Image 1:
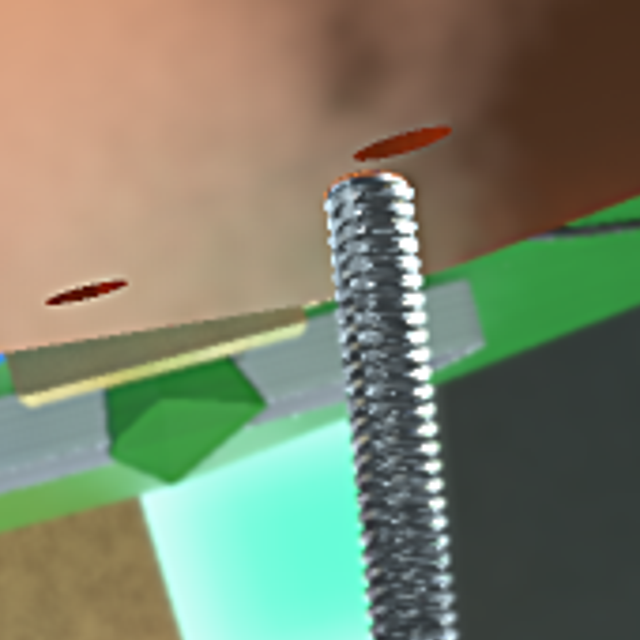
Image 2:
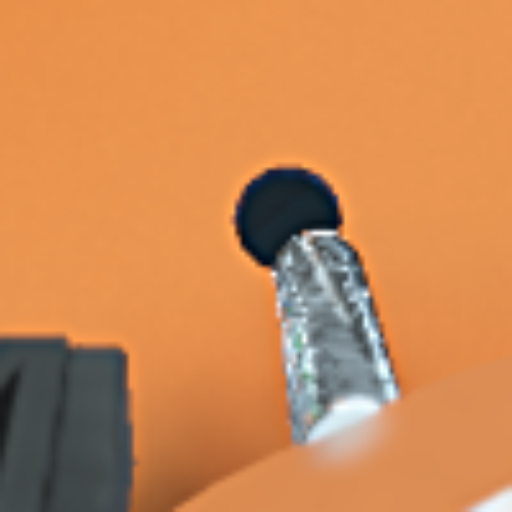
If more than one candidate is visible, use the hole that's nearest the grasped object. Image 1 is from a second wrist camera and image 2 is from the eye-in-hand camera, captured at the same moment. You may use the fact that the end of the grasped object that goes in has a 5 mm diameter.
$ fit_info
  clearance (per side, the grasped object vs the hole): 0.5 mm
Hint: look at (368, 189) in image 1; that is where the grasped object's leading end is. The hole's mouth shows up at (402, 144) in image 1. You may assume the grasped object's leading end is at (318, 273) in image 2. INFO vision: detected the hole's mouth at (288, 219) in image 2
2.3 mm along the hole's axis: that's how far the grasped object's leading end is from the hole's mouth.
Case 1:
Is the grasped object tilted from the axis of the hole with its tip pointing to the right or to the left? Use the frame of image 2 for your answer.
left
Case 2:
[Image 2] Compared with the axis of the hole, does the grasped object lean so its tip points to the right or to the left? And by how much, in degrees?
3° left
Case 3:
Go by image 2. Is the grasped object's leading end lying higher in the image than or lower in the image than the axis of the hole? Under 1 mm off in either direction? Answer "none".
lower
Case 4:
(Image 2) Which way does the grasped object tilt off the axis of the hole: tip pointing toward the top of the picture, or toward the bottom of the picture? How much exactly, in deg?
20° up
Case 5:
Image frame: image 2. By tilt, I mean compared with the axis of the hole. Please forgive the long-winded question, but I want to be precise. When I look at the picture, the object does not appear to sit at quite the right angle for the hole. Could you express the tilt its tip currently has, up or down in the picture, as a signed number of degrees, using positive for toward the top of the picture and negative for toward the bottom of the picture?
+20°
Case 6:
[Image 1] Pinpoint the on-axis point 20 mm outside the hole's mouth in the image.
(491, 481)
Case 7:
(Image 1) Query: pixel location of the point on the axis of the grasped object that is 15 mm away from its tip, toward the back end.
(393, 443)
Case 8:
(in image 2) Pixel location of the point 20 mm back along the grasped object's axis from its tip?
(339, 375)
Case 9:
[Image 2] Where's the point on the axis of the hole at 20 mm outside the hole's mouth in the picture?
(277, 161)
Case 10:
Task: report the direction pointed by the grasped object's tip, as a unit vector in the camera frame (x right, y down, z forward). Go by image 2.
[-0.06, -0.29, 0.95]
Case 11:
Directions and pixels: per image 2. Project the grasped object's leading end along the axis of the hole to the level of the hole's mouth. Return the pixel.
(319, 277)
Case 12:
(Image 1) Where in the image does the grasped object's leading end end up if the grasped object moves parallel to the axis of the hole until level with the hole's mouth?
(357, 147)
